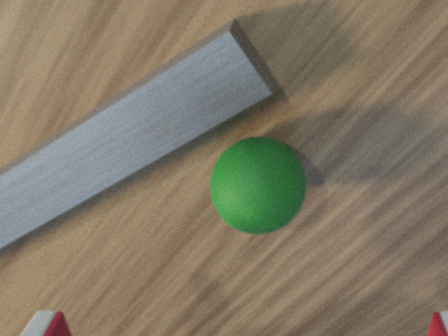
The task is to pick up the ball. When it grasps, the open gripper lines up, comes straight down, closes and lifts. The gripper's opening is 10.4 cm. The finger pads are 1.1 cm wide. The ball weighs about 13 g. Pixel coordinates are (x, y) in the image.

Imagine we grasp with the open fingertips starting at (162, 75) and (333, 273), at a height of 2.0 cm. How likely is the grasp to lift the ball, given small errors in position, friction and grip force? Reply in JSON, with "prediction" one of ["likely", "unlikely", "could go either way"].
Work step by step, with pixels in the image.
Way in: clear.
The fingers overlap it by 1.5 cm from their tips.
Width at the pads: 3.3 cm
Once gripped, the pads press on it about 10° from head-on.
Weight: about 13 g
Center of mass: (258, 184), 0.1 cm horizontally from the middle of where it's gripped
The pads can hold that.
Answer: {"prediction": "likely"}
